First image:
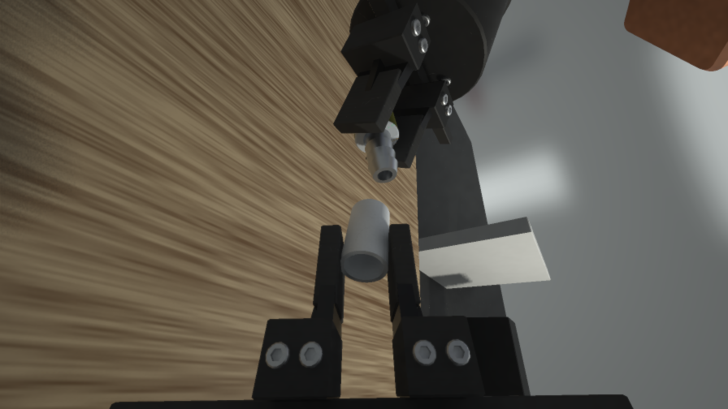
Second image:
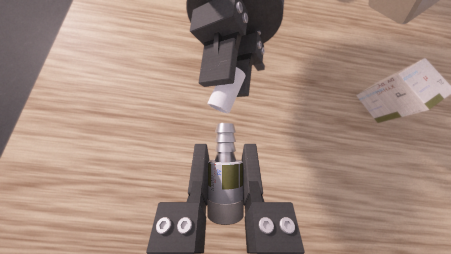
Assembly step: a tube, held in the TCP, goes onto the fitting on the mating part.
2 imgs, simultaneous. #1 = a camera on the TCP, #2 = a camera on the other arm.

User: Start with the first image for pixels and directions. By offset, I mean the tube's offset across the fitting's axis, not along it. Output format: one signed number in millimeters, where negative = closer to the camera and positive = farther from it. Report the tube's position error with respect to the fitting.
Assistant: 9.4

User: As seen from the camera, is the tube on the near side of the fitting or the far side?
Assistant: far

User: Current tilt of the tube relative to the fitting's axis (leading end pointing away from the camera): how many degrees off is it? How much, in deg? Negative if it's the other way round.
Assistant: 21.9

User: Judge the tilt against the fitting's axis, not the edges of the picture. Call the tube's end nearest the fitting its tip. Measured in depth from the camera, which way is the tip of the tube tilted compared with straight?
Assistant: Away from the camera

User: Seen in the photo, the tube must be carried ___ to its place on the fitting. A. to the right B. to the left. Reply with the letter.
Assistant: A

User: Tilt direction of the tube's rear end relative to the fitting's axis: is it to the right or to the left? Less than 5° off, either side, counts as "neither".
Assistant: Left

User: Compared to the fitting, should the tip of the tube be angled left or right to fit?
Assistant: Left.
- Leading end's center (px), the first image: (370, 214)
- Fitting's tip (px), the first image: (384, 175)
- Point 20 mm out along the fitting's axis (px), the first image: (393, 215)
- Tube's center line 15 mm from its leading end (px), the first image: (367, 238)
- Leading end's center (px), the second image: (218, 108)
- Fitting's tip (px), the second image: (225, 124)
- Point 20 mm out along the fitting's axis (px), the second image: (225, 92)
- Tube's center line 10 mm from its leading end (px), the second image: (224, 96)
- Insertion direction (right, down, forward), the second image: [0.00, 1.00, -0.08]
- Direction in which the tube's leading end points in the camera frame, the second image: [-0.40, 0.91, -0.07]
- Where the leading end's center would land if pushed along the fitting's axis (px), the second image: (218, 125)
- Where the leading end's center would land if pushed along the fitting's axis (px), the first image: (366, 192)
